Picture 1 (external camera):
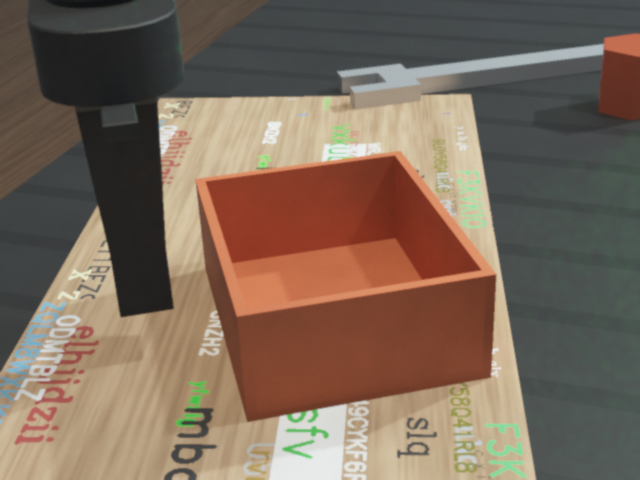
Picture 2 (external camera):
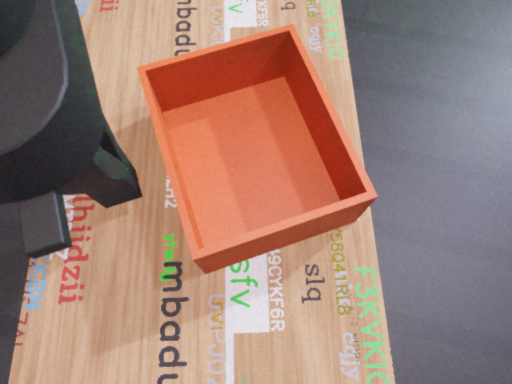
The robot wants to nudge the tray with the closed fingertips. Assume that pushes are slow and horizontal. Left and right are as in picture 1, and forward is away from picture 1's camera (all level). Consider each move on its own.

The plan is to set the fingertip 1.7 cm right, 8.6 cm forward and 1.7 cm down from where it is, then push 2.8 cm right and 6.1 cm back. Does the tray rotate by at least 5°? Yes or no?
Yes

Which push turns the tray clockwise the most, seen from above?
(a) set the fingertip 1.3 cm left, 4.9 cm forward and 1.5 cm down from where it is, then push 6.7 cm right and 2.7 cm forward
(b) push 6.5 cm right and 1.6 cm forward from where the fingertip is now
(a)

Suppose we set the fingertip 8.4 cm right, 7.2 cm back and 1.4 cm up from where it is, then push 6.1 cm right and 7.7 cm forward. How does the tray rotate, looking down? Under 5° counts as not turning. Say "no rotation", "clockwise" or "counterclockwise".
counterclockwise
